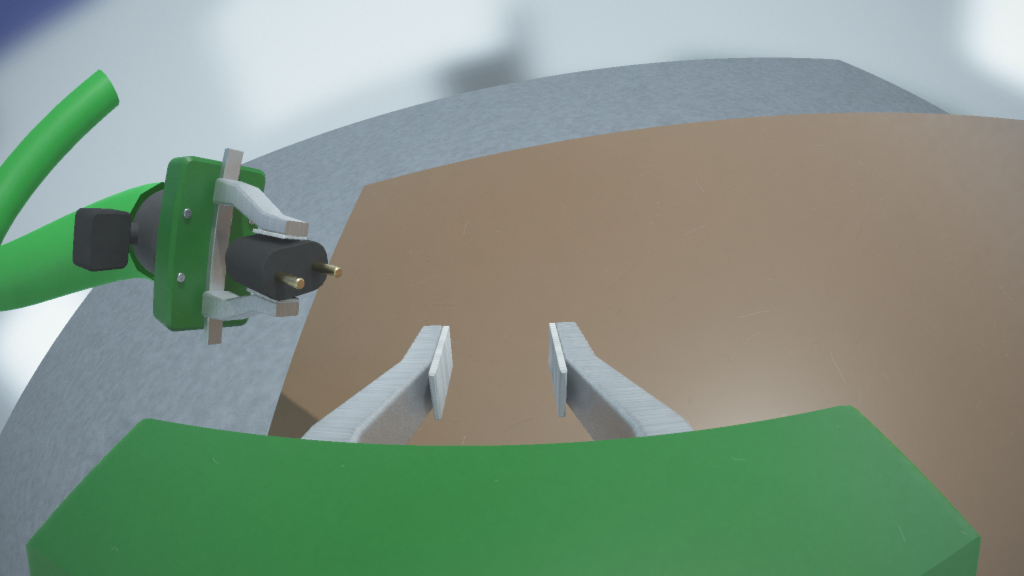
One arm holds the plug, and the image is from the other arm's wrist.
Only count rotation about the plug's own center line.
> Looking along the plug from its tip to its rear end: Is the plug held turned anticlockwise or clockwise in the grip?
anticlockwise
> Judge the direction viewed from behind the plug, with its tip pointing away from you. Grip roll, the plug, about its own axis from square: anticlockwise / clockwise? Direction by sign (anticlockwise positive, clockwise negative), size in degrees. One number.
-15
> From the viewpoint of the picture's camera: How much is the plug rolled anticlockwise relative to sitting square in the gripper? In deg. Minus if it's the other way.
15
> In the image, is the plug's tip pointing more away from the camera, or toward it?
toward
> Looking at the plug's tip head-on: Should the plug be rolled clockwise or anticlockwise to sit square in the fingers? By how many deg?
clockwise, 15 deg
